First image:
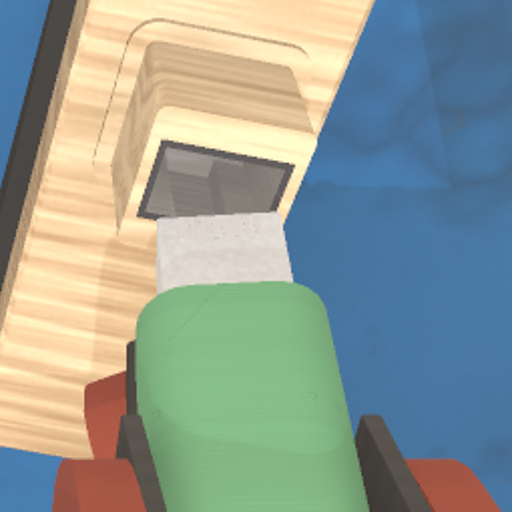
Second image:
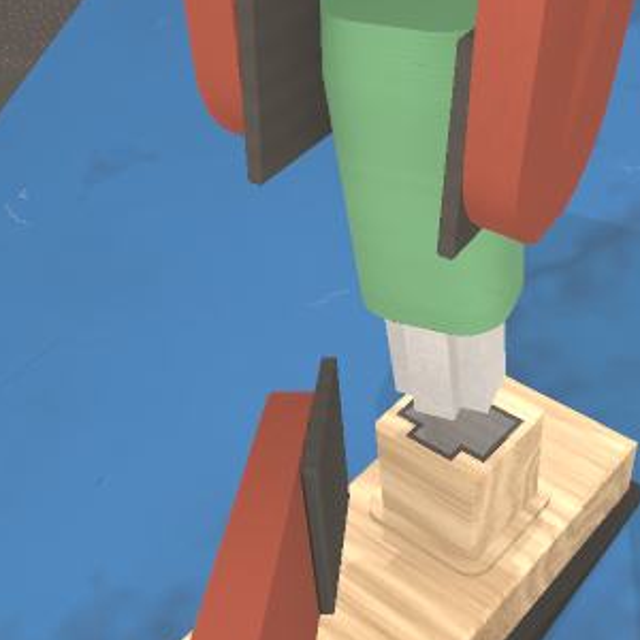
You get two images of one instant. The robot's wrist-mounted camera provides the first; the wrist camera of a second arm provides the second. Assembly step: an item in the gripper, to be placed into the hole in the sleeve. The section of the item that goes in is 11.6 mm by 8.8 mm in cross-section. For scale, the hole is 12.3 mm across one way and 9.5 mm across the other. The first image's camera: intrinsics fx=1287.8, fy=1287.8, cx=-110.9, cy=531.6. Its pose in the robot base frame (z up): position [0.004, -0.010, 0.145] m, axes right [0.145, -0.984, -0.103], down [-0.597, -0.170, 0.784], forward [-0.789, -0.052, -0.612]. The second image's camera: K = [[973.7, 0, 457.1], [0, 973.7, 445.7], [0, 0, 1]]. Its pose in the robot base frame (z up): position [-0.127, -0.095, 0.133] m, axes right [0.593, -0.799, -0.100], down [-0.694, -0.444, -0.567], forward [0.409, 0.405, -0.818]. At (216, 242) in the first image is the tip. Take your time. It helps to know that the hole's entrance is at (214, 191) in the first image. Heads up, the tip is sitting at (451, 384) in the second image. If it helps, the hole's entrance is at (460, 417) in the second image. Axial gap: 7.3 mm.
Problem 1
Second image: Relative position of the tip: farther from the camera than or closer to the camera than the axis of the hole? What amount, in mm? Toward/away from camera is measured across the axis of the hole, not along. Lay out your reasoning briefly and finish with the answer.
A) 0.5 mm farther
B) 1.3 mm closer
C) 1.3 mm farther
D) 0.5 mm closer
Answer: The second image: tip at (451, 384), hole at (460, 417)
The first image: tip at (216, 242), hole at (214, 191)
Let g be the gap along the axis, d the offset away from the second image's camera, and s the offset to the right in the second image
s ≈ -1.1 mm
In the second image it looks 4.1 mm out along the axis: 0.69 g + 0.72 d = 4.1
In the first image it looks 4.9 mm out along the axis: 0.49 g - 0.87 d - 0.12 s = 4.9
Solving: g = 7.3 mm, d = -1.3 mm
Answer: B
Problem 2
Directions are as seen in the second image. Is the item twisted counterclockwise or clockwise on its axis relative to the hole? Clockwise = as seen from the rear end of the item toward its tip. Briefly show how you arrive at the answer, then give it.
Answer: Across its tip, its midline runs from (406, 373) to (496, 395)
Matched to the hole, that would run from (413, 364) to (490, 404)
So it's rolled about 16° counterclockwise
Answer: Counterclockwise
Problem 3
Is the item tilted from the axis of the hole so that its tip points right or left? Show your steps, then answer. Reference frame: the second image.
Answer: Tip at (451, 384)
30 mm back along its center line: (432, 174)
If it were straight, that would be at (448, 163)
The difference has a component of 16.2 px left
At about 10.28 px/mm, that's 16.2 / 10.28 = 1.6 mm
Its rear end leans asin(1.6 / 30) = 3° that way, so its tip points right
Answer: Right
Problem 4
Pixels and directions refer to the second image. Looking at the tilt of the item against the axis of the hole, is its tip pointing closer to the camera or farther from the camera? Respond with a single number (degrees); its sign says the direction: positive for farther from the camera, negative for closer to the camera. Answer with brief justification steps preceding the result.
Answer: If it were straight, the item would be seen about 46° from end-on
It's seen about 43° from end-on
Its rear end leans 46 - 43 = 3° closer to the camera, so its tip points farther from the camera
Answer: 3
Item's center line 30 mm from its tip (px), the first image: (242, 450)
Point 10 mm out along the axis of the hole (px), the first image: (225, 241)
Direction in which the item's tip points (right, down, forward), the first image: [0.10, -0.73, 0.68]
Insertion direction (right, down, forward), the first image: [0.08, -0.68, 0.73]
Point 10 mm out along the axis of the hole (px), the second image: (459, 359)
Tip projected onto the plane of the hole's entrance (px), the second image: (451, 425)
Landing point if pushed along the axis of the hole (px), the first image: (208, 206)
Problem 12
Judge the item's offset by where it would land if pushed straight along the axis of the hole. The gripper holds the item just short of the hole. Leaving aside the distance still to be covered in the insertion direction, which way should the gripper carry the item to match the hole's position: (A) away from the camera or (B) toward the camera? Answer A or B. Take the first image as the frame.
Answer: B
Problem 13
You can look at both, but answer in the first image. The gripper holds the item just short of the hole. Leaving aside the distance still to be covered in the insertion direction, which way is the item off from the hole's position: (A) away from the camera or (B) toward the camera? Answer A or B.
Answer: A
